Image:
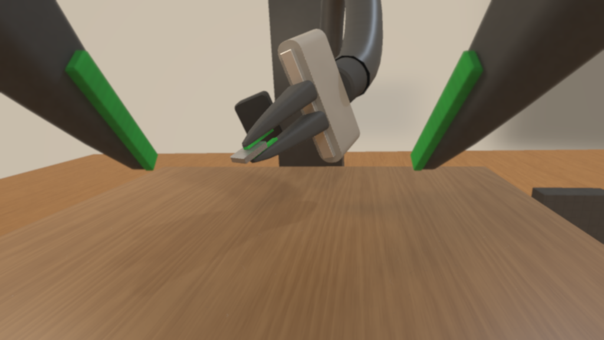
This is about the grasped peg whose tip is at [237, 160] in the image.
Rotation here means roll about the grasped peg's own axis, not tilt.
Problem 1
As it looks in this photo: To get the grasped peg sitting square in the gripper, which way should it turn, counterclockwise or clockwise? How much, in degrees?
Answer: counterclockwise, 13.4°
